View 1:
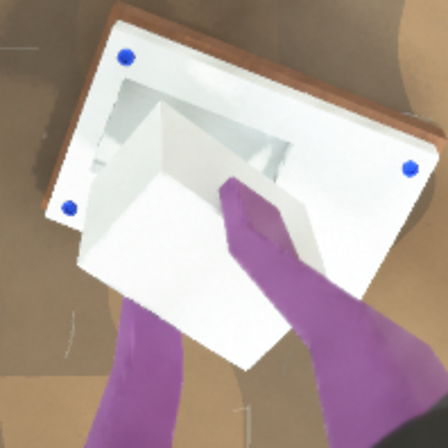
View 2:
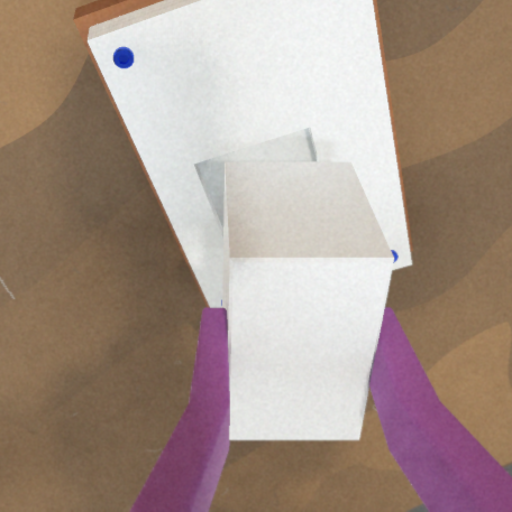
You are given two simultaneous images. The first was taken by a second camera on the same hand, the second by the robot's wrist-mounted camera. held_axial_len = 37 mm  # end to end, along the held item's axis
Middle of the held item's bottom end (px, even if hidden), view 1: [199, 193]
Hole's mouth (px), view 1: [189, 158]
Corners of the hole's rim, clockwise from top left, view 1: [123, 76], [294, 143], [250, 234], [88, 171]
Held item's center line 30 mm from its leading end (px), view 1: [205, 261]
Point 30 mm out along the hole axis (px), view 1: [174, 215]
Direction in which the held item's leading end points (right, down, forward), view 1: [-0.02, -0.31, 0.95]
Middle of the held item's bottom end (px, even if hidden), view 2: [281, 247]
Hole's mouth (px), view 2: [274, 218]
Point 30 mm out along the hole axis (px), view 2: [297, 303]
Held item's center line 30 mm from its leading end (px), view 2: [297, 335]
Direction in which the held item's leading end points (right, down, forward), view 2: [0.00, -0.54, 0.84]
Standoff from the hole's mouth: 16 mm
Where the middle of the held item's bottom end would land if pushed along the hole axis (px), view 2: [270, 205]
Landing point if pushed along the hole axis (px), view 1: [205, 164]
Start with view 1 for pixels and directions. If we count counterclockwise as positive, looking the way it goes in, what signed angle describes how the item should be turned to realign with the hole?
18°
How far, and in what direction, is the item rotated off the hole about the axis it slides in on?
18 degrees clockwise
